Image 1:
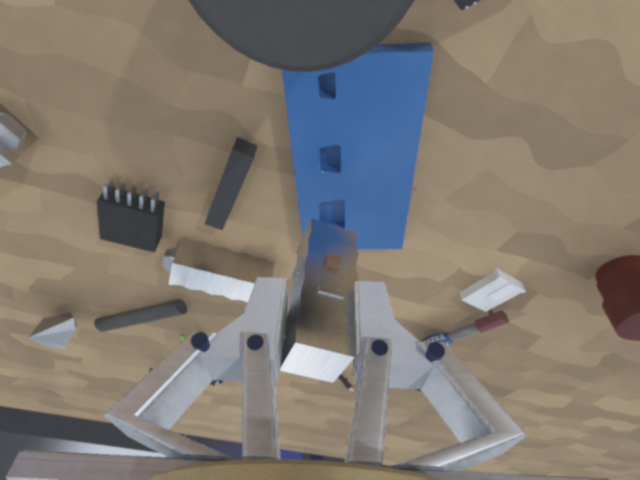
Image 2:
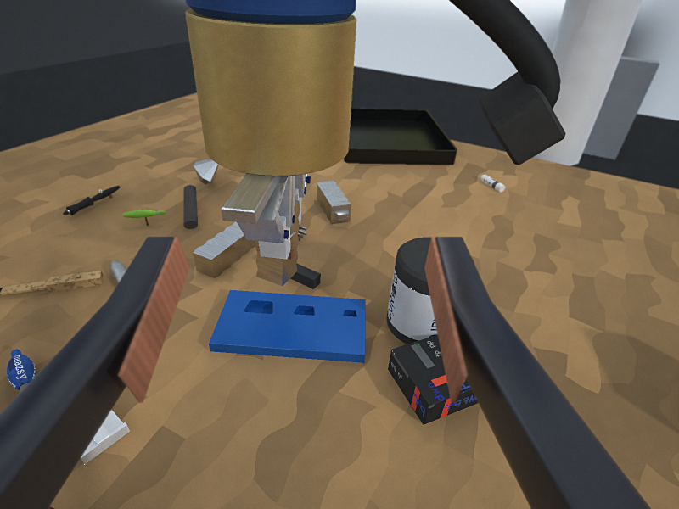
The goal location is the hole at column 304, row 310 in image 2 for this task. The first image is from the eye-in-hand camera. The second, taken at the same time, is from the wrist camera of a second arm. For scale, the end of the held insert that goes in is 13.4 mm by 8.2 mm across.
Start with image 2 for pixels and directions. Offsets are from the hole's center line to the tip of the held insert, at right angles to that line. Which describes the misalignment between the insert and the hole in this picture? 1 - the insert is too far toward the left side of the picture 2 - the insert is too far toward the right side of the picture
1
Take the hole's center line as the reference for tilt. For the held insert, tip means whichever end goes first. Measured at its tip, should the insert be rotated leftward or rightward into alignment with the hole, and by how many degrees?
Rightward, 3°
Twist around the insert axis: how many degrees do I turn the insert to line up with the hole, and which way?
22°, counterclockwise
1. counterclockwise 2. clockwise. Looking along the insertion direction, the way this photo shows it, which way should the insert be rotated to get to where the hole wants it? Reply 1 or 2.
1
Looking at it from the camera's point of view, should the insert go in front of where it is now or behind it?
front
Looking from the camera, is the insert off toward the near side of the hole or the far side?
Far side
